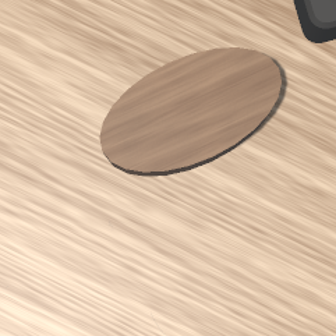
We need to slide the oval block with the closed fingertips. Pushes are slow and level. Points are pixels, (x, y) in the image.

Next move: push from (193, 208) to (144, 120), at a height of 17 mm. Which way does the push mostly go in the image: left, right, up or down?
up

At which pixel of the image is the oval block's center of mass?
(190, 113)

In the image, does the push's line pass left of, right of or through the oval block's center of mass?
Left of it

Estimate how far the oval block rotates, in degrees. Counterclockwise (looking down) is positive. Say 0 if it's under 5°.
-36
